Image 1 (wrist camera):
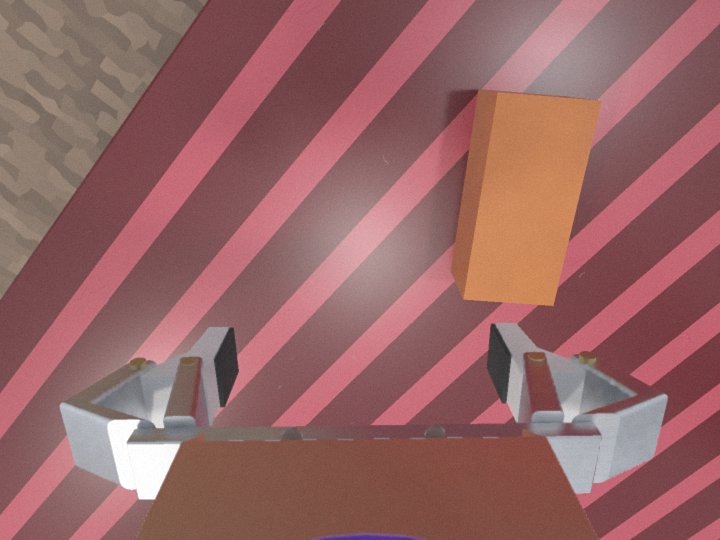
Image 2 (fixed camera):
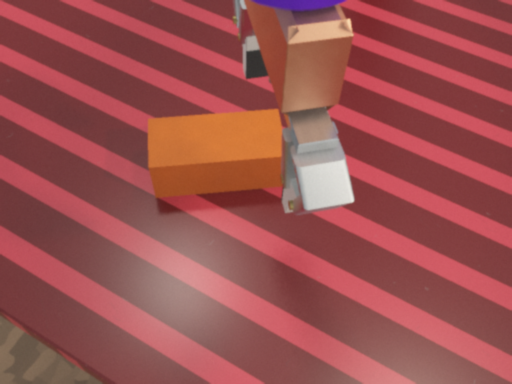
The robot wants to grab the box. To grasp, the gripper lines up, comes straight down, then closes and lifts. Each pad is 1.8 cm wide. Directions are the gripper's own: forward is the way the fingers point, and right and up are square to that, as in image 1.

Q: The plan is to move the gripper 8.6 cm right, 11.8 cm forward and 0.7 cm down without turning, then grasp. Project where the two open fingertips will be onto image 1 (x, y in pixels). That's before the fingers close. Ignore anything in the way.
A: (434, 252) and (589, 250)

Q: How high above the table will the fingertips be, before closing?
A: 2.3 cm

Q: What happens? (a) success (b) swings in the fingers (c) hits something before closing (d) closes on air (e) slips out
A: a

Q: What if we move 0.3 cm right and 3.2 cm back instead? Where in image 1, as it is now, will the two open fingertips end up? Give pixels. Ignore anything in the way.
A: (221, 405) and (523, 401)

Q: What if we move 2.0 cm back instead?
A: (222, 382) and (503, 378)

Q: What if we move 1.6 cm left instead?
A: (192, 350) and (443, 346)

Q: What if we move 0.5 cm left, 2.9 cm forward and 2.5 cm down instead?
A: (246, 368) and (455, 365)
